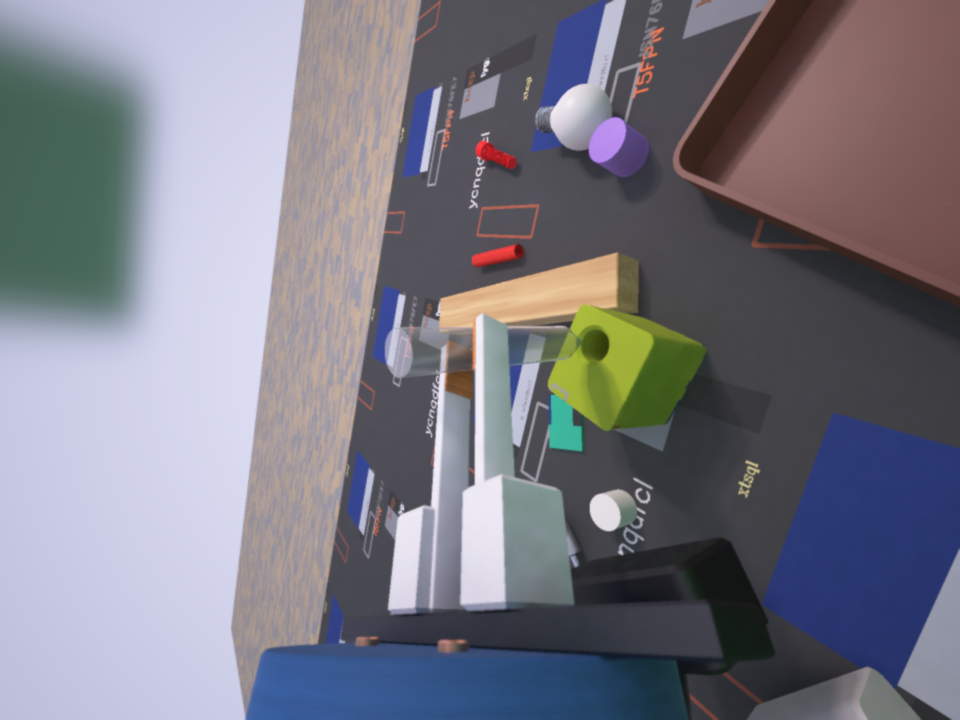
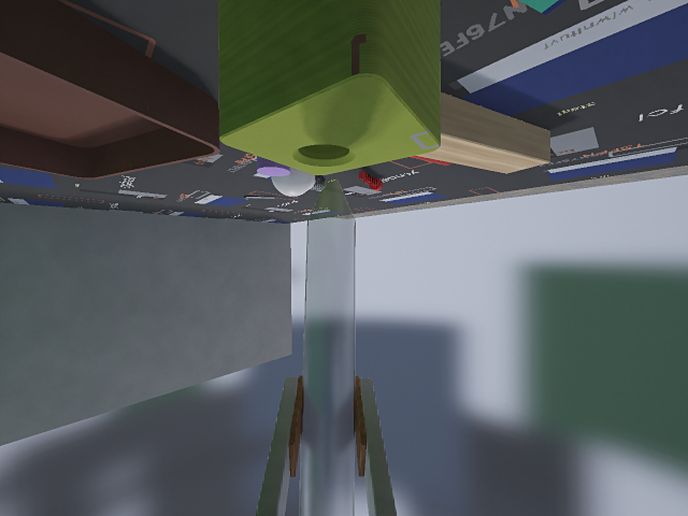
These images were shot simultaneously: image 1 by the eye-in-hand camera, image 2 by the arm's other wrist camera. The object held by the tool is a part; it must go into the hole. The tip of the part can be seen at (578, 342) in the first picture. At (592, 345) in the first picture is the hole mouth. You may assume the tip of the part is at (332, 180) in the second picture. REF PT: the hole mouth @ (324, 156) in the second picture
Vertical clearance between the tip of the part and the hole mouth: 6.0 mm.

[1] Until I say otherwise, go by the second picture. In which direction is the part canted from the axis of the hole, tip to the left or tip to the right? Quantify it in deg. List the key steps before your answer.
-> Tip at (332, 180)
50 mm back along its center line: (329, 361)
If it were straight, that would be at (333, 353)
The difference has a component of 4.5 px to the left
At about 3.63 px/mm, that's 4.5 / 3.63 = 1.2 mm
Its tail end leans asin(1.2 / 50) = 1° that way, so its tip points to the right
Final answer: 1° right
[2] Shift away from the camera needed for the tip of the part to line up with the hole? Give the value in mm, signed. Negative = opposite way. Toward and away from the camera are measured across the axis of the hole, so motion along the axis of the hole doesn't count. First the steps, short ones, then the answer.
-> The second picture: tip at (332, 180), hole at (324, 156)
The first picture: tip at (578, 342), hole at (592, 345)
Let g be the gap along the axis, d the offset away from the second picture's camera, and s the offset to the right in the second picture
s ≈ 2.2 mm
In the second picture it looks 6.4 mm out along the axis: 0.94 g + 0.33 d = 6.4
In the first picture it looks -0.6 mm across the axis (down is positive): -0.83 d + 0.56 s = -0.6
Solving: g = 6.0 mm, d = 2.2 mm
Final answer: -2.2
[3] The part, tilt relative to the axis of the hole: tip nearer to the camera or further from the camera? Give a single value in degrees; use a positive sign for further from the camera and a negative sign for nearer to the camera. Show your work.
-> Tip at (332, 180)
50 mm back along its center line: (329, 361)
If it were straight, that would be at (333, 353)
The difference has a component of 10.3 px nearer to the camera
At about 1.43 px/mm, that's 10.3 / 1.43 = 7.2 mm
Its tail end leans asin(7.2 / 50) = 8° that way, so its tip points further from the camera
Final answer: 8
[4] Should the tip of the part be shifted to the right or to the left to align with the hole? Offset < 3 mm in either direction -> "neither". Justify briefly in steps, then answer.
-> Tip at (332, 180), hole at (324, 156)
Gap along the axis ≈ 6.0 mm
Pushed straight in, it lands at (332, 159)
Its miss has a component of 7.9 px to the right
Scale that way ≈ 3.52 px/mm
Offset = 7.9 / 3.52 = 2.2 mm
Final answer: neither
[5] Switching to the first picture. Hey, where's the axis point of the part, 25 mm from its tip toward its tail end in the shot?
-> (542, 344)
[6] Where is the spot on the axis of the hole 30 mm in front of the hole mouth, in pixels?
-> (545, 339)
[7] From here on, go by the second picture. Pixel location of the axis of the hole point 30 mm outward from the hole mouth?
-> (324, 263)
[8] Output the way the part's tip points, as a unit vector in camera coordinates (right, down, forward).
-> [0.01, -0.99, 0.14]
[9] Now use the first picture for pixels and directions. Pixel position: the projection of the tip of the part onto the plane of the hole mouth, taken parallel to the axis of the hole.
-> (586, 343)
